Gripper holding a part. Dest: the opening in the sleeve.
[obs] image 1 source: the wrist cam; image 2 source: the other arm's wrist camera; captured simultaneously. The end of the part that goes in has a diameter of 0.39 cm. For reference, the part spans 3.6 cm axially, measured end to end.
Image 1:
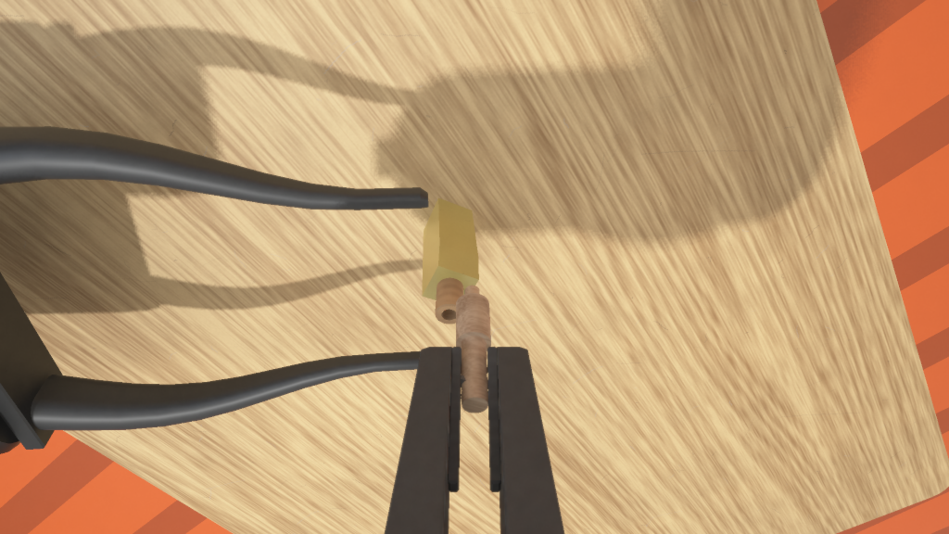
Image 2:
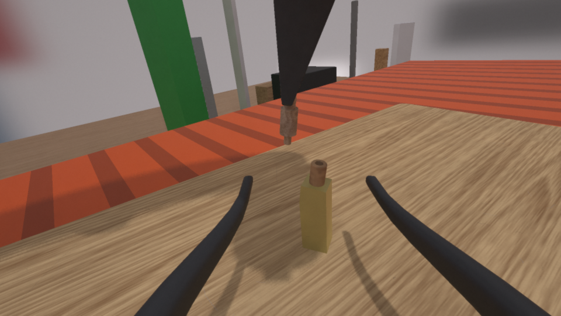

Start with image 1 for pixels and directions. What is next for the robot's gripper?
Move the part 6.2 mm left and 16.4 mm farther from the camera. Then slide it straight in.
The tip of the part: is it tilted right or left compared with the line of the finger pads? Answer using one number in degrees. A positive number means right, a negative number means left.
-1.1
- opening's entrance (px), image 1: (449, 315)
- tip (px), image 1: (472, 290)
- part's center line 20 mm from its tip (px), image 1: (473, 348)
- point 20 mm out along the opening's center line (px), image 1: (447, 368)
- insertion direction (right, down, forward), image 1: [-0.01, -0.64, 0.77]
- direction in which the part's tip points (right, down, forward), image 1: [-0.02, -0.64, 0.76]
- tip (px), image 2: (287, 143)
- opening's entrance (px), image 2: (319, 163)
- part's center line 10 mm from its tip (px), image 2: (288, 125)
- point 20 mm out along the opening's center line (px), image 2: (323, 126)
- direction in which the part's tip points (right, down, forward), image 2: [-0.04, 0.88, 0.48]
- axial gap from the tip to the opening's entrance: 7.4 mm
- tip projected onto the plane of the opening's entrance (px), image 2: (286, 156)
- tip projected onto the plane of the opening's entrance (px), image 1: (472, 272)
